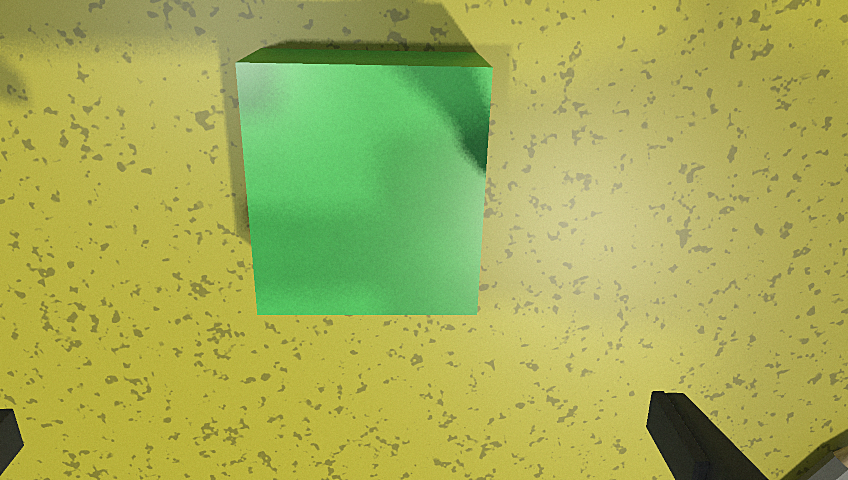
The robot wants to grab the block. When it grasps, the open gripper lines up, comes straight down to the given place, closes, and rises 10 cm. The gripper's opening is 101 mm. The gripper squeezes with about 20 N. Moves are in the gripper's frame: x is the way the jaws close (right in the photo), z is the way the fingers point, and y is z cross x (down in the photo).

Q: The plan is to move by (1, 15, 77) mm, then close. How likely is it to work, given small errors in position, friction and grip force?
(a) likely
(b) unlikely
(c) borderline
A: a

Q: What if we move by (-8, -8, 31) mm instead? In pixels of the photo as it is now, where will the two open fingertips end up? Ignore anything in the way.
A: (54, 291) and (560, 281)

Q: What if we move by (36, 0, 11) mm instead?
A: (260, 380) and (819, 366)

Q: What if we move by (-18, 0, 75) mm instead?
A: (101, 244) and (480, 237)

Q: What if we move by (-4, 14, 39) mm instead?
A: (110, 363) and (557, 352)
